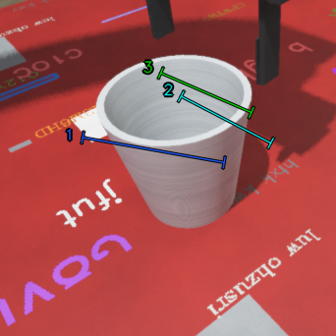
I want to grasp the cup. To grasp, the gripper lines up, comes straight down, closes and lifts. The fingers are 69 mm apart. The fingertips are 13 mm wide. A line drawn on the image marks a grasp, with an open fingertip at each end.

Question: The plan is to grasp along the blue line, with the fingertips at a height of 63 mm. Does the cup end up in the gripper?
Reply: No.
